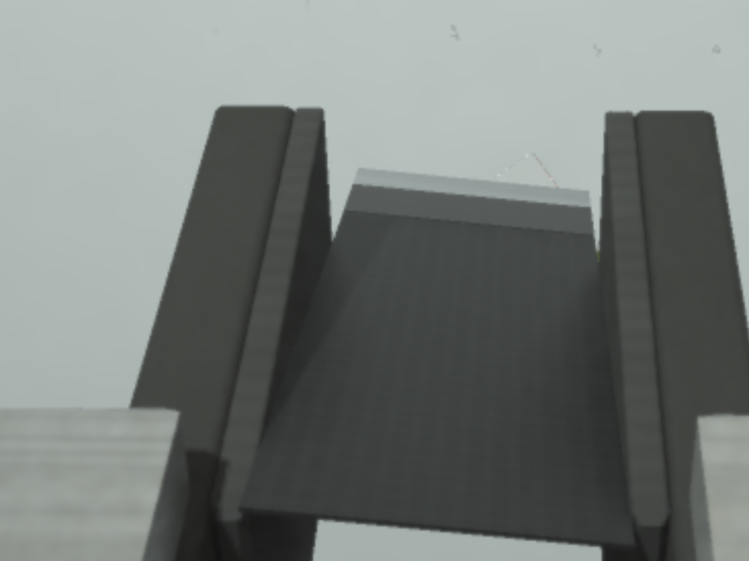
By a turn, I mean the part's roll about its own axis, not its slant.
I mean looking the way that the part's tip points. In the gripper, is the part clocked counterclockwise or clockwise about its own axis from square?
Clockwise

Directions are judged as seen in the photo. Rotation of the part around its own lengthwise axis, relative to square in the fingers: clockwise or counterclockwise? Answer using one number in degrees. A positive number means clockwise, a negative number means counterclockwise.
+5
